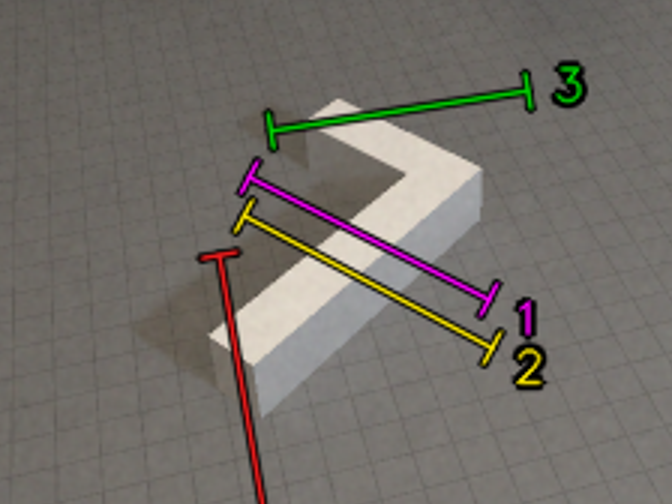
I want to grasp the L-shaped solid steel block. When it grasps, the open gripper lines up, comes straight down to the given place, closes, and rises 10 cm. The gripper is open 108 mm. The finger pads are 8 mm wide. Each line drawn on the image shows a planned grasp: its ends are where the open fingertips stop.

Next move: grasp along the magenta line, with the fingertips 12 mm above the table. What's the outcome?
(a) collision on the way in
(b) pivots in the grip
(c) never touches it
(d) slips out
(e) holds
e
